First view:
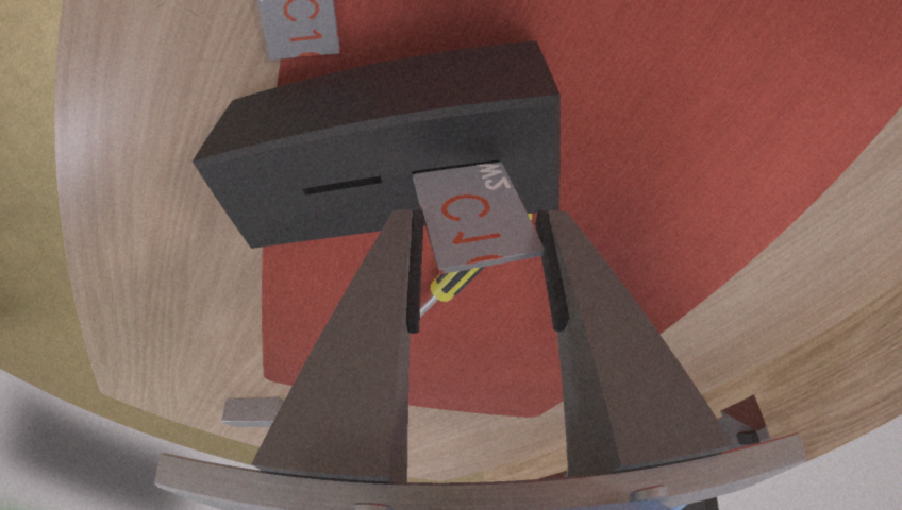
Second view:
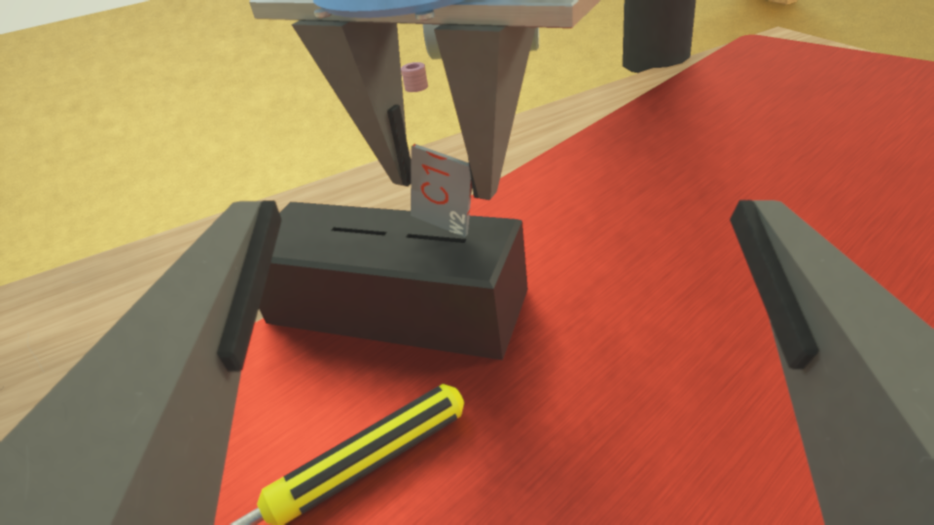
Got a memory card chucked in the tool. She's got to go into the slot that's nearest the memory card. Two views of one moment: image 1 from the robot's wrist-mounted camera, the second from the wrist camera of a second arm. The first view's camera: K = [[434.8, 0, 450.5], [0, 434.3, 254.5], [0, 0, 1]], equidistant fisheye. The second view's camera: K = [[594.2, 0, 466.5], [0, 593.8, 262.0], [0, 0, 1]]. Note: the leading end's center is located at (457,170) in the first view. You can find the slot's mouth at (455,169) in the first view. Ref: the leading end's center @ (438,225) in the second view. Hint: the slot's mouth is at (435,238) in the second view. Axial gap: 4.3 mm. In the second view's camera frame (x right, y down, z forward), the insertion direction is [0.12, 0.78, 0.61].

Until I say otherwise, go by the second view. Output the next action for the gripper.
Tilt the memory card's rear end 10° left and 7° away from the camera, pivoting on its leading end. Turn it 10° counterclockwise, as seen from its rear end. Shift the memory card 2 mm left and 2 mm toward the camera. Then guide it straight in.
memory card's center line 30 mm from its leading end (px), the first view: (490,255)
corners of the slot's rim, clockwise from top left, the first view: (411,171), (499,159), (500,167), (413,178)
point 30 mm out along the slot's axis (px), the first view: (457,252)
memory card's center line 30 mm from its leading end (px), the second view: (442,159)
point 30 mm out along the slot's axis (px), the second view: (422,170)
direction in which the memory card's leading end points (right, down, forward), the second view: [-0.07, 0.72, 0.69]
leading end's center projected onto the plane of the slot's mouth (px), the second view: (440,234)
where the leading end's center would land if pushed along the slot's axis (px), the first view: (457,160)
